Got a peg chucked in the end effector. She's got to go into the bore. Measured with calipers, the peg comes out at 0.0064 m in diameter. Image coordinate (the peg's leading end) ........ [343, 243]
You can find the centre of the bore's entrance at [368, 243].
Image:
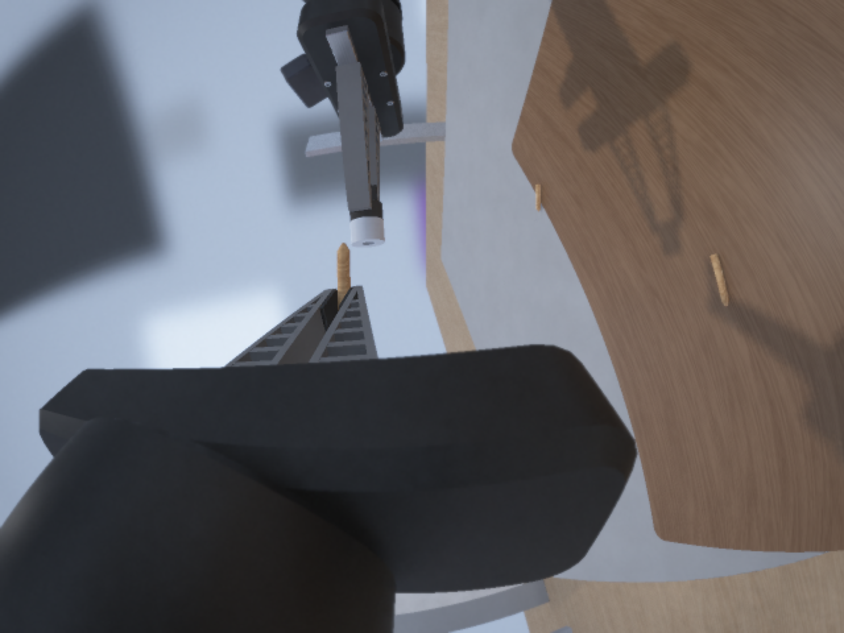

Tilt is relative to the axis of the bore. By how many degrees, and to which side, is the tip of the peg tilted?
3° to the right

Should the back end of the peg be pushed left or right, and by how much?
Right, 3°

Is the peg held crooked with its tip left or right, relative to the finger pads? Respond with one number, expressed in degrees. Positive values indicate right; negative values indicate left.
3

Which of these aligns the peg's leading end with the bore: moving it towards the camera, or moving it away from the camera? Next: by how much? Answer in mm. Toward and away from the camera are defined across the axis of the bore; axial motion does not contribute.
Can't tell exactly from this view: probably between 26 mm away and 40 mm away. I'd look again from closer, or from another side.

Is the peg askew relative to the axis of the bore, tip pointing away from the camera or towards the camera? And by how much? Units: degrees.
Unclear from this view: probably between 15 degrees towards and 15 degrees away. A closer look or another angle would help.

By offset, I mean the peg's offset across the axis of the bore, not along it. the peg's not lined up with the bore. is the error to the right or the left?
to the left

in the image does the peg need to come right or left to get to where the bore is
right

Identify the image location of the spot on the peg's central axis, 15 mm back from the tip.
[343, 273]

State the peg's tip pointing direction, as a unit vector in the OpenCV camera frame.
[-0.03, -1.00, 0.00]

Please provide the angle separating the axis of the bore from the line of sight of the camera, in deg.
77

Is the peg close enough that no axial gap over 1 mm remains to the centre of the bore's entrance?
no

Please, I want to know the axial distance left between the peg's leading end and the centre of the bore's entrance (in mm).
6

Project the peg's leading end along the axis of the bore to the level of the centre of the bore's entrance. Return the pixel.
[343, 230]
